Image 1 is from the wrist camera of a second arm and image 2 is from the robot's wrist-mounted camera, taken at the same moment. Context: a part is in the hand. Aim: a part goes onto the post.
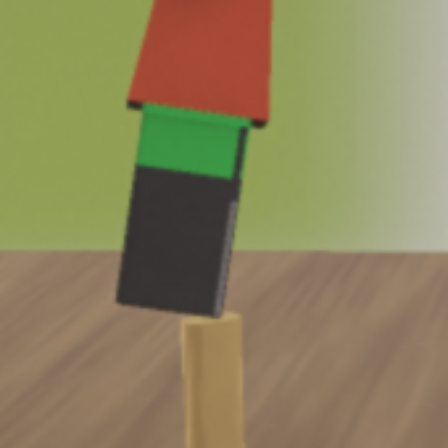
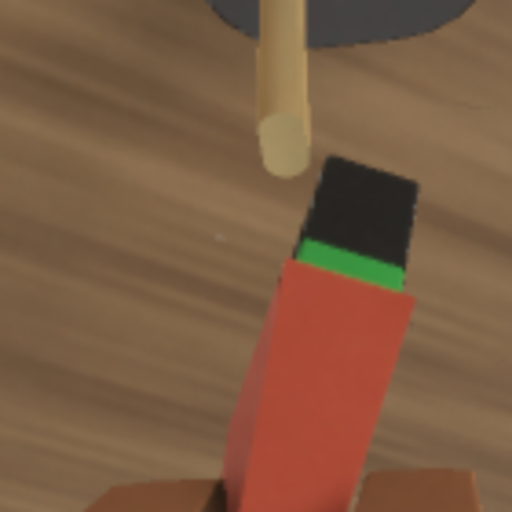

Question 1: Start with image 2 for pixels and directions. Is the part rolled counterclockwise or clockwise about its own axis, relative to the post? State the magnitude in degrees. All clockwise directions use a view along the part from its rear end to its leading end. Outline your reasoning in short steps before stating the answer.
Across its leading end, its midline runs from (307, 208) to (400, 237)
Matched to the post, that would run from (306, 225) to (403, 221)
So it's rolled about 23° clockwise
Answer: 23° clockwise
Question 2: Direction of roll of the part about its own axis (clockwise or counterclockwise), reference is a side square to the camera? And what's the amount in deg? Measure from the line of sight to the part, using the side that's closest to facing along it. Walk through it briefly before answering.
Across its leading end, its midline runs from (307, 208) to (400, 237)
Square to the camera, that would run from (306, 212) to (402, 233)
So it's rolled about 5° clockwise
Answer: 5° clockwise
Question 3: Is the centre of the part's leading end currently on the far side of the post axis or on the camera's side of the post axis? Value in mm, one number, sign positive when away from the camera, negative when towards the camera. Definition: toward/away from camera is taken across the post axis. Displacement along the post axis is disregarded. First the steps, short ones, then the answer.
Image 2: leading end at (354, 223), post at (284, 145)
Image 1: leading end at (167, 311), post at (210, 318)
Let g be the gap along the axis, d the offset away from image 2's camera, and s the offset to the right in image 2
s ≈ 5.8 mm
In image 2 it looks 7.0 mm out along the axis: 0.64 g + 0.76 d - 0.03 s = 7.0
In image 1 it looks 0.9 mm out along the axis: 0.97 g - 0.07 d - 0.21 s = 0.9
Solving: g = 2.7 mm, d = 7.2 mm
Answer: 7.2
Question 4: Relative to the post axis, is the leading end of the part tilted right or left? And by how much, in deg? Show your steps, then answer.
Leading end at (354, 223)
30 mm back along its center line: (305, 427)
If it were straight, that would be at (372, 503)
The difference has a component of 64.7 px left
At about 14.16 px/mm, that's 64.7 / 14.16 = 4.6 mm
Its rear end leans asin(4.6 / 30) = 9° that way, so its leading end points right
Answer: 9° right
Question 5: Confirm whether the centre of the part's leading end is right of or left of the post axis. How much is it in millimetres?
5.8 mm right
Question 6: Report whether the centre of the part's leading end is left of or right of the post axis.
right
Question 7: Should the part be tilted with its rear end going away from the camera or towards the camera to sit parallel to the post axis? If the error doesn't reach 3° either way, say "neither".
away
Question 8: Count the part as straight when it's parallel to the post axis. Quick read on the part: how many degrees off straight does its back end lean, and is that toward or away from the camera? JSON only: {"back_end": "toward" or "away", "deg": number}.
{"back_end": "toward", "deg": 15}
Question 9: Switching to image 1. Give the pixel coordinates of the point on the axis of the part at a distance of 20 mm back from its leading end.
(194, 130)
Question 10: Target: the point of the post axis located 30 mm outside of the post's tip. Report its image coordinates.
(200, 51)
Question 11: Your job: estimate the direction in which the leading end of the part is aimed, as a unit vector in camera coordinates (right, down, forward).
[-0.15, 0.98, 0.11]
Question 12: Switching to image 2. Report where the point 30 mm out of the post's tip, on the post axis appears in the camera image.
(288, 417)
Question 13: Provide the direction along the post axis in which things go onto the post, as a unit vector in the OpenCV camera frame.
[-0.16, -0.61, 0.78]
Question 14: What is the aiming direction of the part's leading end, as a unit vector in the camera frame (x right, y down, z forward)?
[-0.02, -0.39, 0.92]
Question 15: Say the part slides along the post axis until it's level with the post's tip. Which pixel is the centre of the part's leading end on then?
(353, 202)
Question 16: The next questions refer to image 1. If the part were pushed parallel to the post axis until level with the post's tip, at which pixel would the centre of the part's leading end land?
(168, 335)
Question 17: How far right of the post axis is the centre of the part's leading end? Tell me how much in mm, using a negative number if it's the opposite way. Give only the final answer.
-4.8
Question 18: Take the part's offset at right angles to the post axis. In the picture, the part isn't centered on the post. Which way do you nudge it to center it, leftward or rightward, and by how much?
Rightward, 4.8 mm
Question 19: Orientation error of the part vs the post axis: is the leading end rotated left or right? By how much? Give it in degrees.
11° left
